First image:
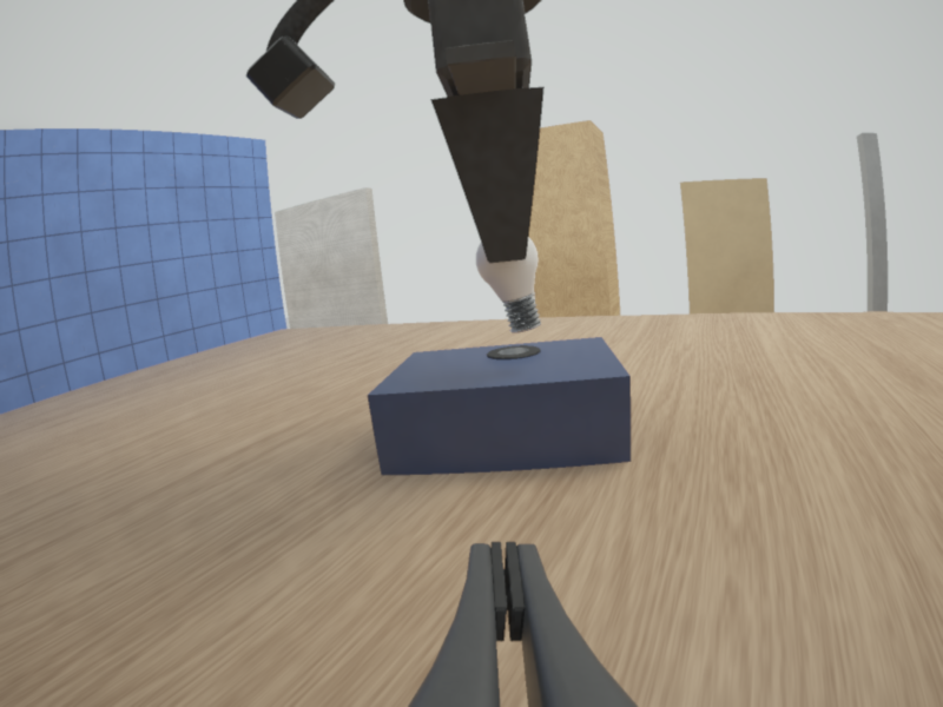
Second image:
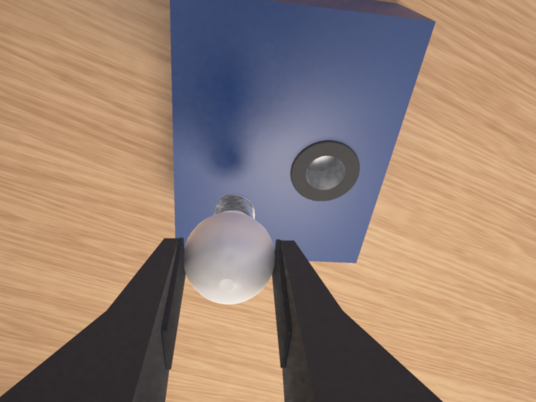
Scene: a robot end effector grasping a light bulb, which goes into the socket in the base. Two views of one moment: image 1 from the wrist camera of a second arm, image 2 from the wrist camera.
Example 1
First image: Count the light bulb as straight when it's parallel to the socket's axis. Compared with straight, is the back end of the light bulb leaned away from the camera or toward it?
Toward the camera

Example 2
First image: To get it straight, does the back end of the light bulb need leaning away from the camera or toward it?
Away from the camera

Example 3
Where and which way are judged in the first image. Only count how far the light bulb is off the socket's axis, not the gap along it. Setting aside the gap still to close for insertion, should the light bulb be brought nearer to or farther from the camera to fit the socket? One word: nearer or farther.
farther

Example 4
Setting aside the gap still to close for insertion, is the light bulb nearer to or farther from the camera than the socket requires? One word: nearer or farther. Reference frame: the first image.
nearer

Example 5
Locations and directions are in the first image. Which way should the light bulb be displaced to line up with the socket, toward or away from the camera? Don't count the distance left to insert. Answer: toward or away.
away

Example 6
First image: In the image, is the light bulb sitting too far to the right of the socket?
Yes

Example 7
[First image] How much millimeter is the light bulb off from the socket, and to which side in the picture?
6.6 mm to the right

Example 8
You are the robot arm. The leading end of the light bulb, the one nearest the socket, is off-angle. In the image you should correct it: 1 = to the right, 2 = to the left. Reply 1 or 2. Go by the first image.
2

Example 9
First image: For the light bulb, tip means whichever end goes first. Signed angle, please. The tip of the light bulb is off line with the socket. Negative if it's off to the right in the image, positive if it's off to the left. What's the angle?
-10.1°

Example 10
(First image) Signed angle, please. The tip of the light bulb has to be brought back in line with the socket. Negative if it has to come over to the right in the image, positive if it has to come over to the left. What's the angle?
10.1°
